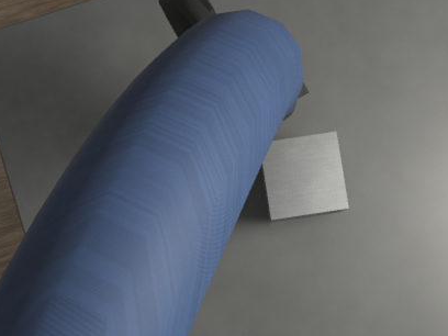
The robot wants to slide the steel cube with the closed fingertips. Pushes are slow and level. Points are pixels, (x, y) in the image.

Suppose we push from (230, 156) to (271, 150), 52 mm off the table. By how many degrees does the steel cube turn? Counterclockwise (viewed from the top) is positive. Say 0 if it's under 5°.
-14
